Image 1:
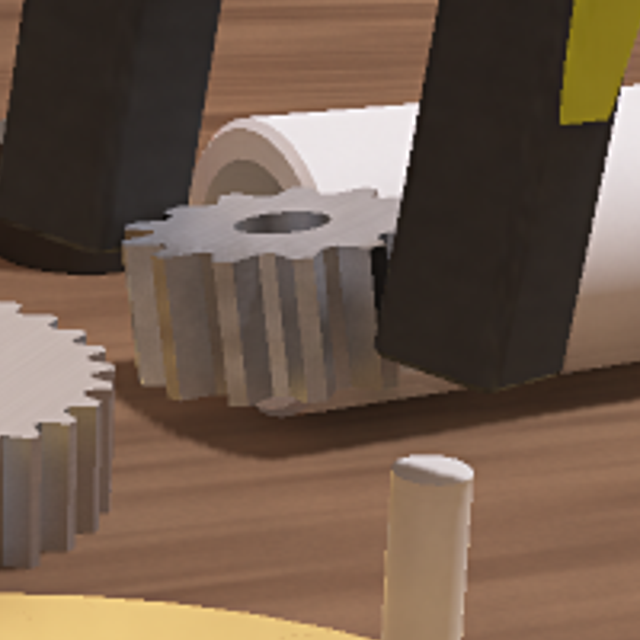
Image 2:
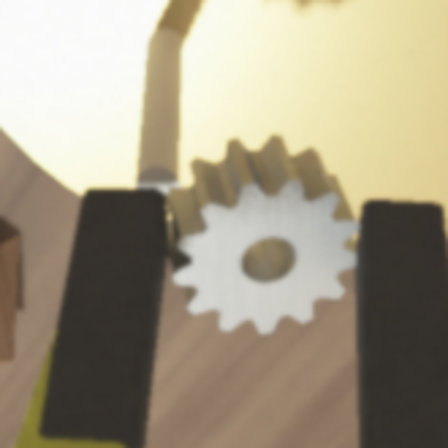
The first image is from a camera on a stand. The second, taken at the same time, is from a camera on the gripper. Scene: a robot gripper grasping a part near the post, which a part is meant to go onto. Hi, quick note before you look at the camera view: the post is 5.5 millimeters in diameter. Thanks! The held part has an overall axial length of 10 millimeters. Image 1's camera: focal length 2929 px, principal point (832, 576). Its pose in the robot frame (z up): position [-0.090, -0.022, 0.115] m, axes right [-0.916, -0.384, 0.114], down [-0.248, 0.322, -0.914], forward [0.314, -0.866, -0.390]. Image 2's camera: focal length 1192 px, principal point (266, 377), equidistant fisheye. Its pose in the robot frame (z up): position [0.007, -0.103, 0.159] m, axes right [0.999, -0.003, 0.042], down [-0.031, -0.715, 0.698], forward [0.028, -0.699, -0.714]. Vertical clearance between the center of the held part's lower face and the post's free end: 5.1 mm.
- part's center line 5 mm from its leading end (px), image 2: (260, 236)
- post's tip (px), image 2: (157, 185)
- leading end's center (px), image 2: (252, 211)
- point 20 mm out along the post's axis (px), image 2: (151, 292)
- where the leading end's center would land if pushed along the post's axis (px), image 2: (251, 186)
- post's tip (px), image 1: (432, 470)
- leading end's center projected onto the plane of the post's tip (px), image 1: (294, 429)
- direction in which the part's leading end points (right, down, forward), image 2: [-0.20, -0.67, 0.71]
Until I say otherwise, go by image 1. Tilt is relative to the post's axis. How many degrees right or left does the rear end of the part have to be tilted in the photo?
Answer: 8.3° right.
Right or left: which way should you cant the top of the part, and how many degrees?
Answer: Right, 8.3 degrees
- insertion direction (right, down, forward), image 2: [-0.04, -0.70, 0.71]
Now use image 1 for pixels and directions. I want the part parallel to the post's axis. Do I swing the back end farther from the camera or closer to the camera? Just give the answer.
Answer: closer
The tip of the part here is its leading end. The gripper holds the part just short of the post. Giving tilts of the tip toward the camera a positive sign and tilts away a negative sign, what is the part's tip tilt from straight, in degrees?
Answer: +3.9°
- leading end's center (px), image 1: (297, 360)
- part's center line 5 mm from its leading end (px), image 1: (289, 289)
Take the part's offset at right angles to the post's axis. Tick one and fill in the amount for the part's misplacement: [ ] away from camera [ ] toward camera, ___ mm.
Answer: Away from camera, 6.1 mm
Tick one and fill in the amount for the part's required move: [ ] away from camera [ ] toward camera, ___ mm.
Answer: Toward camera, 6.1 mm
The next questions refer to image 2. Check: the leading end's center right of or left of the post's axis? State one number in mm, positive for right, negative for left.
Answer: 11.3
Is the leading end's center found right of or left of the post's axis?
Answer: right
